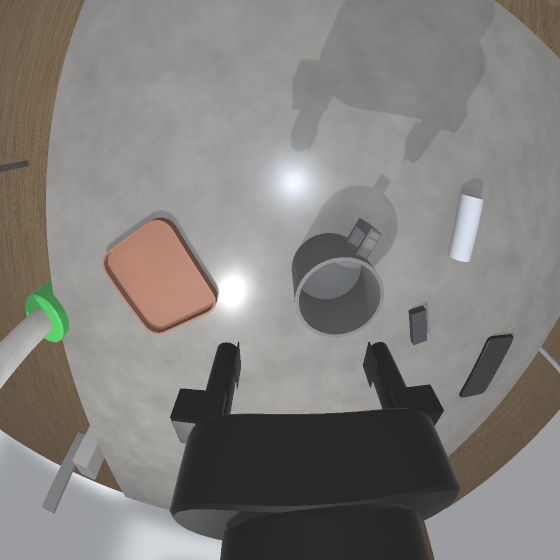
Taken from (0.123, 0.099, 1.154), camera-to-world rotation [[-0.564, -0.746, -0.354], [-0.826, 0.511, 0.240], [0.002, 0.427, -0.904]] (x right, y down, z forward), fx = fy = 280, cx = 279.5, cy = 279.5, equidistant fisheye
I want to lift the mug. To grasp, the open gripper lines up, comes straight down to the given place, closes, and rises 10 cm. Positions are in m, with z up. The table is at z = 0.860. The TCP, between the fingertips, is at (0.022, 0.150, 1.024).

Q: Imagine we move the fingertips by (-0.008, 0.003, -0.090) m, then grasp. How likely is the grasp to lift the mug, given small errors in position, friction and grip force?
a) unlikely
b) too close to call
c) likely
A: b

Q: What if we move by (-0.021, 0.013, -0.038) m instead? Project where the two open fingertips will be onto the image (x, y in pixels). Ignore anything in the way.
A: (249, 346) and (349, 346)

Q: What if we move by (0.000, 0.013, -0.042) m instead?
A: (232, 325) and (335, 326)

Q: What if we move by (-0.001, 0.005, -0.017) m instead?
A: (238, 341) and (353, 342)

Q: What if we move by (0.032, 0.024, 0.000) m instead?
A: (177, 335) and (306, 339)

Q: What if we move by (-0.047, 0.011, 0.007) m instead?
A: (270, 409) and (379, 404)

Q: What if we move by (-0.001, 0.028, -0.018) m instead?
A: (214, 354) and (324, 356)

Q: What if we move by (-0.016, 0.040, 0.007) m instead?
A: (209, 398) and (324, 400)

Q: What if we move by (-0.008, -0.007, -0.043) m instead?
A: (260, 319) and (363, 319)
